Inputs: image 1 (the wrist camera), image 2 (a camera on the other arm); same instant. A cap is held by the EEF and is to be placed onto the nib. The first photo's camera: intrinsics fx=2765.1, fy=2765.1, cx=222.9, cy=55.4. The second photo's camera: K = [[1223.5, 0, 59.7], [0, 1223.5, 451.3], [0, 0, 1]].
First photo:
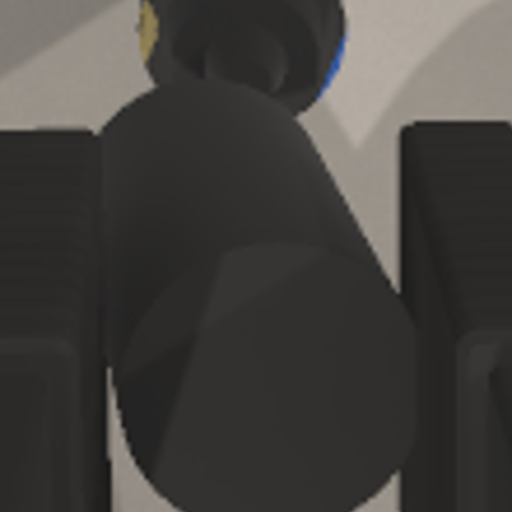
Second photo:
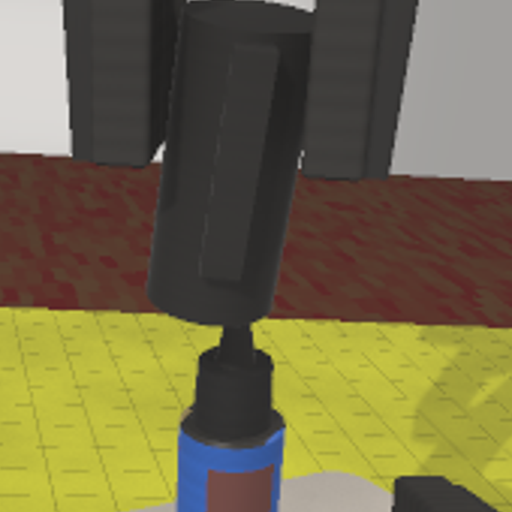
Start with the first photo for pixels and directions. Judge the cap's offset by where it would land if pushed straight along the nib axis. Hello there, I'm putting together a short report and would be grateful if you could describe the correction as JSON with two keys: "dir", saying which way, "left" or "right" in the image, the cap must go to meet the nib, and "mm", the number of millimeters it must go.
{"dir": "right", "mm": 3.4}

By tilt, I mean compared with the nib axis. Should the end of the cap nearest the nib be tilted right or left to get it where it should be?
right

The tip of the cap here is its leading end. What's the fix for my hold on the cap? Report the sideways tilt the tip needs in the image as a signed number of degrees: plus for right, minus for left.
6°

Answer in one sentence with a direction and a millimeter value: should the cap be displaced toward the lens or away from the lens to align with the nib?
It should be displaced 6.0 mm toward the lens.

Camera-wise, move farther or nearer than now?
Nearer
